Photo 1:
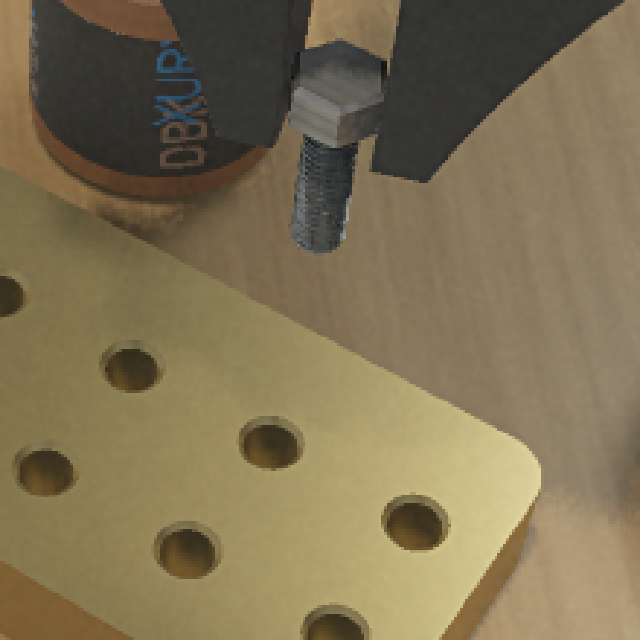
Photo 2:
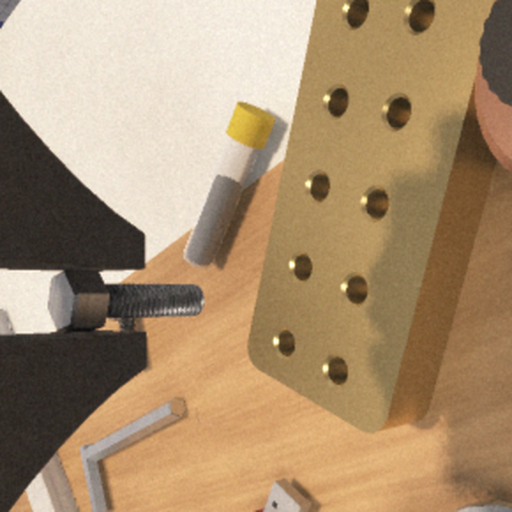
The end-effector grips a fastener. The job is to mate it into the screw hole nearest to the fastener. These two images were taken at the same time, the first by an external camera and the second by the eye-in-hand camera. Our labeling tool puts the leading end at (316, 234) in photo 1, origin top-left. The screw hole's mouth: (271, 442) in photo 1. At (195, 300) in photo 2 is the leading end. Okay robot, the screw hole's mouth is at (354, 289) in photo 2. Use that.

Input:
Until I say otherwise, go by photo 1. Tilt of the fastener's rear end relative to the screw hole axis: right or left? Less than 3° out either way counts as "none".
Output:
none
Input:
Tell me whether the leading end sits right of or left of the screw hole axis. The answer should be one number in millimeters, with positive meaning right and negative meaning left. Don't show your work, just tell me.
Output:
1.7
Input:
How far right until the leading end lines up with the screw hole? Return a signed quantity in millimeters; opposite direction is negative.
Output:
-1.7
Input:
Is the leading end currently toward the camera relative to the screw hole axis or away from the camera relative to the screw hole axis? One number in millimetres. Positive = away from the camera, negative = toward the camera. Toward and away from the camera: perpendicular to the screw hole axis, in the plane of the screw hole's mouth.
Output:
-2.3
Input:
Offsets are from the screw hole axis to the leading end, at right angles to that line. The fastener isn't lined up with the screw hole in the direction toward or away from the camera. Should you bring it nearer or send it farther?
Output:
Farther
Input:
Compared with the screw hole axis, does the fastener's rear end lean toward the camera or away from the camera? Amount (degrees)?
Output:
0°
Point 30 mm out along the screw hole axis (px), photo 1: (293, 286)
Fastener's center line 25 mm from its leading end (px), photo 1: (340, 72)
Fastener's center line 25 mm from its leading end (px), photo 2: (60, 301)
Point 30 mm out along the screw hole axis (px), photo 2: (253, 289)
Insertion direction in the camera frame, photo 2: [0.66, -0.02, 0.75]
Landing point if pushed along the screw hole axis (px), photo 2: (348, 298)
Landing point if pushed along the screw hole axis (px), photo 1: (282, 459)
